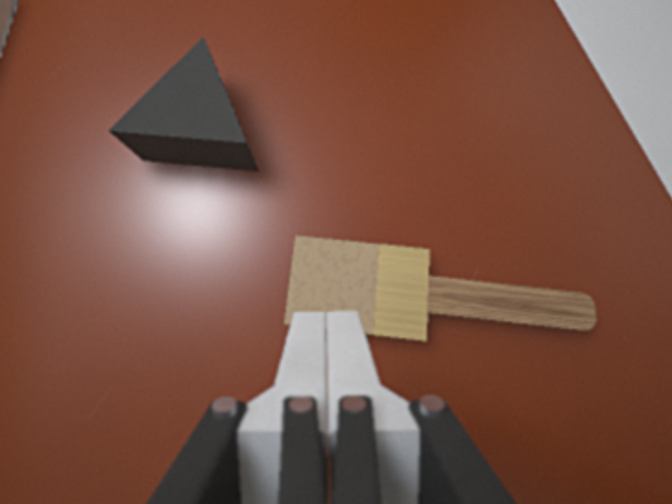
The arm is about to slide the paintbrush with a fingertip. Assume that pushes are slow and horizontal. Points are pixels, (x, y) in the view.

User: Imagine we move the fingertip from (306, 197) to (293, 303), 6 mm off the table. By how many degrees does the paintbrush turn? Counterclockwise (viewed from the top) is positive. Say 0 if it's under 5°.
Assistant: 28
